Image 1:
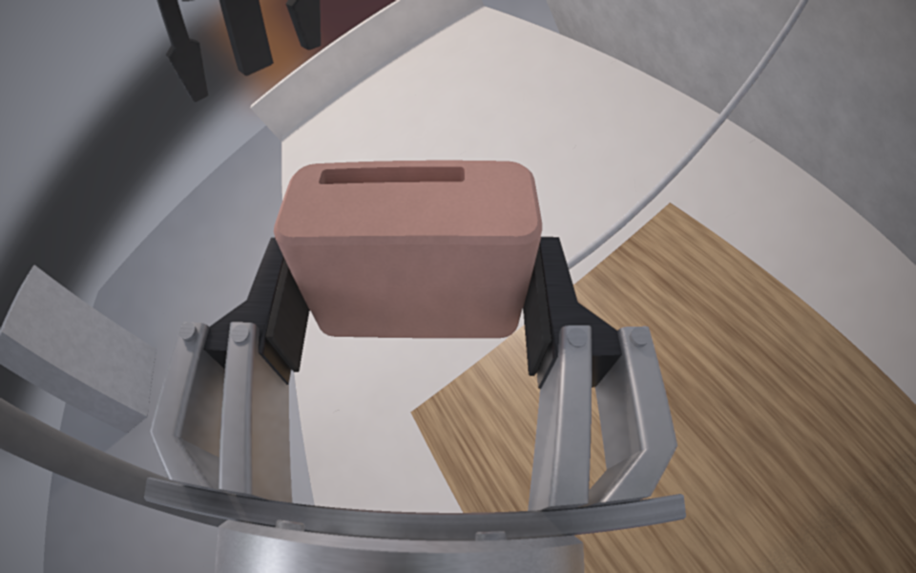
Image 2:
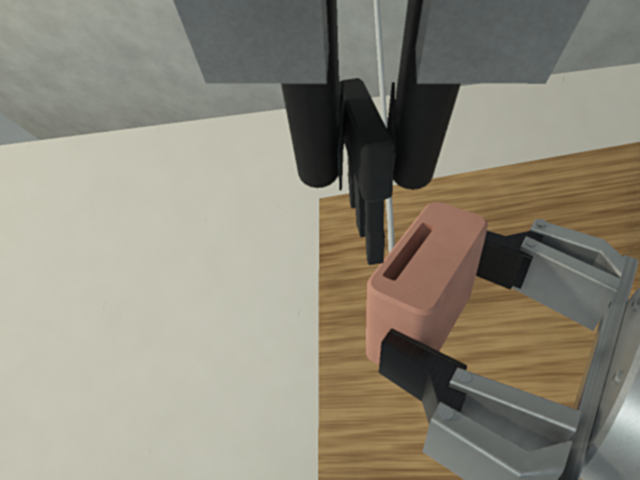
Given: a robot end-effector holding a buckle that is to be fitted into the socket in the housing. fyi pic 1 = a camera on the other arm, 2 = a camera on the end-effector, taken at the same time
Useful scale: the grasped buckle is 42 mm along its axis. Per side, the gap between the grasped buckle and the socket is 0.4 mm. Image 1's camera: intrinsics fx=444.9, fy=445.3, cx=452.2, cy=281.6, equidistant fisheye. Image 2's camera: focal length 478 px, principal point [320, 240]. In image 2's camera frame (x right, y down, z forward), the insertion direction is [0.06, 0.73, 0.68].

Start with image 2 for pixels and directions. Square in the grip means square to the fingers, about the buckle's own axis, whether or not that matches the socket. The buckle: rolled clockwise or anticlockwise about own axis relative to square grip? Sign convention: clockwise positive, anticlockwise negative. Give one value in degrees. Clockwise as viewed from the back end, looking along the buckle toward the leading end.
-12

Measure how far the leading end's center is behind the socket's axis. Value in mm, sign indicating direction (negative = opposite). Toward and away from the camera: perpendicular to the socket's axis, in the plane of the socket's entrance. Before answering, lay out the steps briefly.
Image 2: leading end at [365, 230], socket at [409, 249]
Image 1: leading end at [256, 68], socket at [390, 174]
Let g be the gap along the axis, d the offset away from image 2's camera, and s the offset to the right in image 2
s ≈ -15.6 mm
In image 2 it looks 4.7 mm out along the axis: 0.72 g + 0.69 d + 0.04 s = 4.7
In image 1 it looks -26.3 mm across the axis (right is positive): 0.97 d + 0.26 s = -26.3
Solving: g = 29.4 mm, d = -22.9 mm
Answer: -22.9

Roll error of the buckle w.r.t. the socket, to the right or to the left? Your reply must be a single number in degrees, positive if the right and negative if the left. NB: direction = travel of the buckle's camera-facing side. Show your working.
Across its leading end, its midline runs from [358, 231] to [372, 229]
Matched to the socket, that would run from [359, 228] to [372, 233]
So it's rolled about 42° to the right
Answer: 42

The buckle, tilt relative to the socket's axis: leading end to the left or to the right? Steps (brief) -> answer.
Leading end at [365, 230]
30 mm back along its center line: [363, 148]
If it were straight, that would be at [366, 149]
The difference has a component of 3.3 px to the left
At about 3.64 px/mm, that's 3.3 / 3.64 = 0.9 mm
Its back end leans asin(0.9 / 30) = 2° that way, so its leading end points to the right
Answer: right

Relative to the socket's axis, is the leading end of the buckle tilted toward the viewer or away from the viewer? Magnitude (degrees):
toward, 1°
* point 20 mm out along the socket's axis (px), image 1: [382, 104]
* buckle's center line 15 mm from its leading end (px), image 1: [240, 6]
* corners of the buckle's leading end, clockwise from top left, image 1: [189, 96], [312, 40], [322, 45], [194, 103]
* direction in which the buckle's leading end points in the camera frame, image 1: [0.00, 0.59, 0.81]
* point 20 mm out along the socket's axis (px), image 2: [413, 210]
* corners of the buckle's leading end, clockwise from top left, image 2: [349, 202], [363, 200], [384, 263], [368, 265]
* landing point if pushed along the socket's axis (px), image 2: [364, 291]
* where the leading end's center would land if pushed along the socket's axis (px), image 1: [287, 167]
